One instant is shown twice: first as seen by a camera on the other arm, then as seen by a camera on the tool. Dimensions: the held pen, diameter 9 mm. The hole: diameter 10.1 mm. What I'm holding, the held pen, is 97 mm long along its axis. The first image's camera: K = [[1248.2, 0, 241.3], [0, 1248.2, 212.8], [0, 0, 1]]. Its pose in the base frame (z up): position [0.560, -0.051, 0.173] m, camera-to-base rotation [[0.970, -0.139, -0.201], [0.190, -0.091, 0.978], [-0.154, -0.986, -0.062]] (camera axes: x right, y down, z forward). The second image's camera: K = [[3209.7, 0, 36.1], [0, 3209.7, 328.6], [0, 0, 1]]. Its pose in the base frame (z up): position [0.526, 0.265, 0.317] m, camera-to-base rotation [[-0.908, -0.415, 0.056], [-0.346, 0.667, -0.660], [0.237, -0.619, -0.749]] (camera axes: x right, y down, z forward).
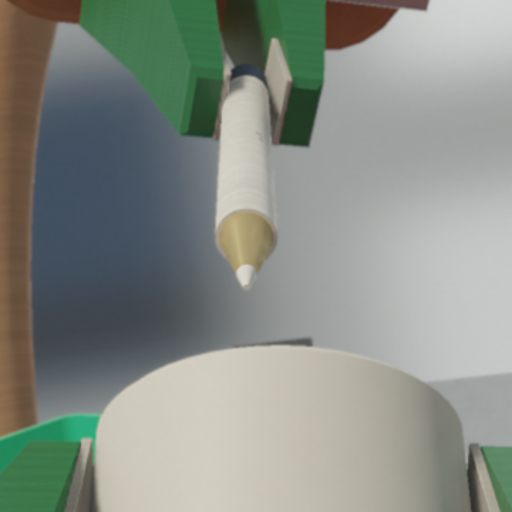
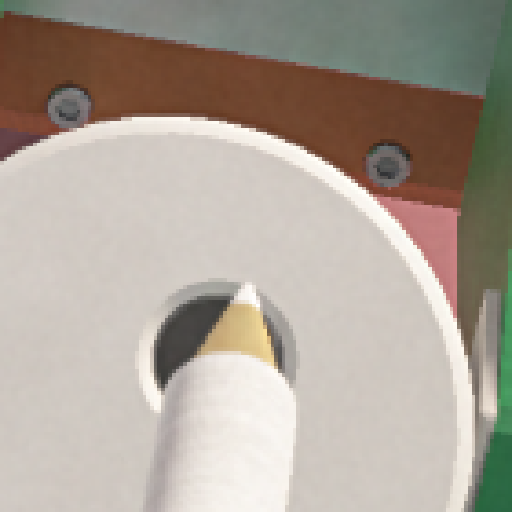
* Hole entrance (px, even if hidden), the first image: [254, 413]
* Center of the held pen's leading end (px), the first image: [246, 287]
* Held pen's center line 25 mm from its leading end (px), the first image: [246, 216]
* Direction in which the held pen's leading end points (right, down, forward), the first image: [0.00, 0.37, -0.93]
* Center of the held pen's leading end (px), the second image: [247, 289]
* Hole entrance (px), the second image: [217, 360]
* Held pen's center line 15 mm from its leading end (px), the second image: [230, 397]
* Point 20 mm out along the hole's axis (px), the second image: [217, 359]
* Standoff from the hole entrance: 16 mm
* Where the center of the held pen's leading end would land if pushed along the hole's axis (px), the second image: [245, 294]
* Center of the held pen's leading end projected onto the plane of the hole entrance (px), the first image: [245, 393]
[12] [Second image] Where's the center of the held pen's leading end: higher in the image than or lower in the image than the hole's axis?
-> Higher
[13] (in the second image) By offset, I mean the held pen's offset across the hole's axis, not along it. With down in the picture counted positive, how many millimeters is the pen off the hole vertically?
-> -5 mm
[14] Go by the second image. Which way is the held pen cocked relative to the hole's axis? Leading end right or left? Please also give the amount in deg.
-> 5 deg right
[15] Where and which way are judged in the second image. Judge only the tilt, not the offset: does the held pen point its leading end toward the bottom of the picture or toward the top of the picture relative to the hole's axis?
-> Up
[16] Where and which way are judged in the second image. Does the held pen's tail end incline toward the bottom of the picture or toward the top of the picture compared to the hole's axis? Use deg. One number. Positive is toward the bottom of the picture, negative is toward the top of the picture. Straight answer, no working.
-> 30
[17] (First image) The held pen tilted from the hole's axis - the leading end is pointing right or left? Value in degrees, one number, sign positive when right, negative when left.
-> 1
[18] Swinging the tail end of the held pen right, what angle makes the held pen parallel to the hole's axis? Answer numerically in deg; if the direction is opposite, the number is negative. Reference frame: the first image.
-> 1
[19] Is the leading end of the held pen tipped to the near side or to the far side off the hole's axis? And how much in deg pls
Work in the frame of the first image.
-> 31 deg to the near side
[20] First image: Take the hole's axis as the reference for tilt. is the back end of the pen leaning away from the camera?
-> yes
